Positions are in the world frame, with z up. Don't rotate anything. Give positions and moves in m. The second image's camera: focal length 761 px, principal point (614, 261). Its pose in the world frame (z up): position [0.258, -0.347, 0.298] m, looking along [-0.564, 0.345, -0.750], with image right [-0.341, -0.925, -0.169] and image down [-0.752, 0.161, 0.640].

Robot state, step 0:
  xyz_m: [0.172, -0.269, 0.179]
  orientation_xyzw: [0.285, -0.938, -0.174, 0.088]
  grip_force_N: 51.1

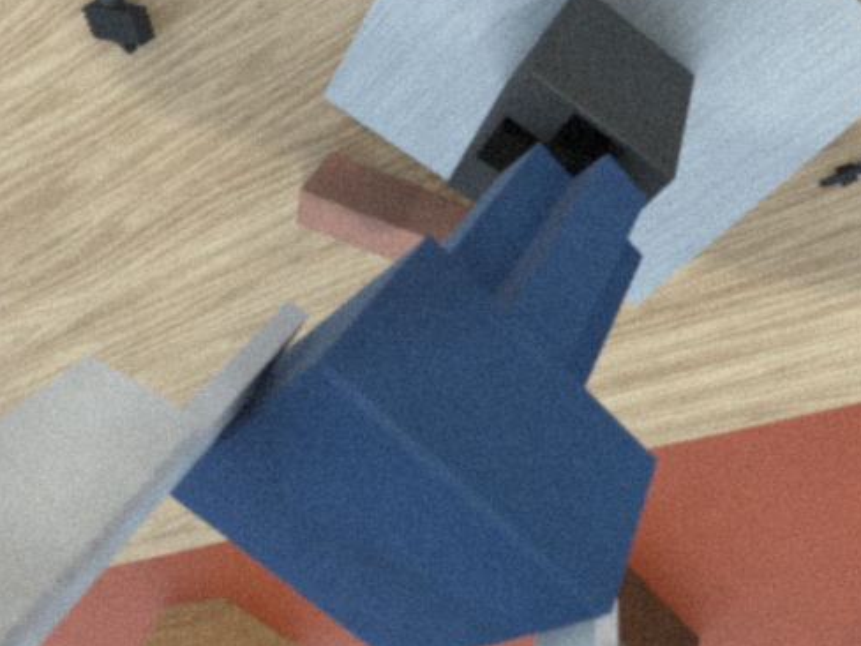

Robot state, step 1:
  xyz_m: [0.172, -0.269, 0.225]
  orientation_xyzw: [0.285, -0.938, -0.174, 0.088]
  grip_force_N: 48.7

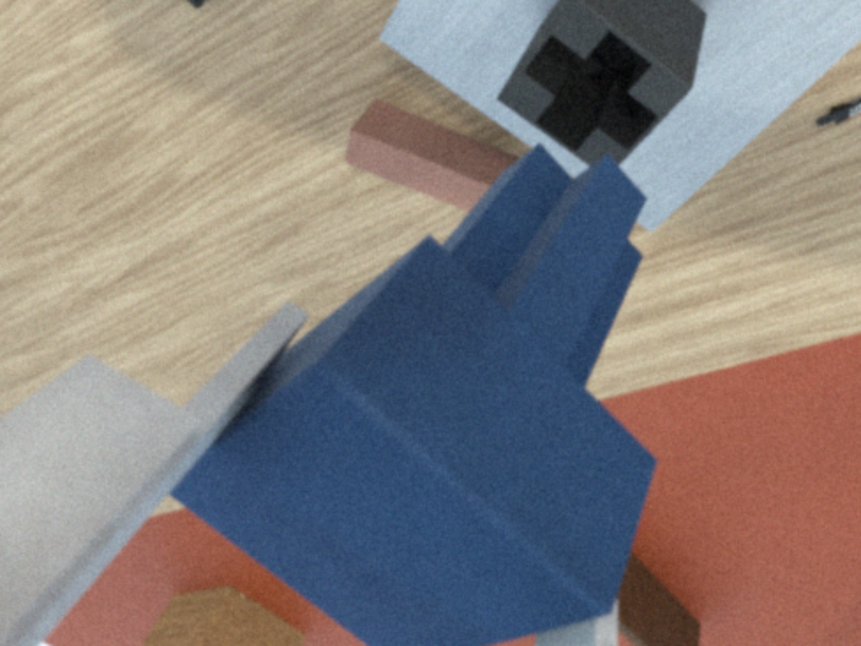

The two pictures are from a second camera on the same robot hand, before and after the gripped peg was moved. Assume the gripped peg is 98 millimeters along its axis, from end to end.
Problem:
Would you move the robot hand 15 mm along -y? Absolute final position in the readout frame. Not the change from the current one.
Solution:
[0.172, -0.284, 0.225]
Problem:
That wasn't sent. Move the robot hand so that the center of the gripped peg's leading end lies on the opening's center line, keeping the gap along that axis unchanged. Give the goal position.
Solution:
[0.179, -0.265, 0.225]
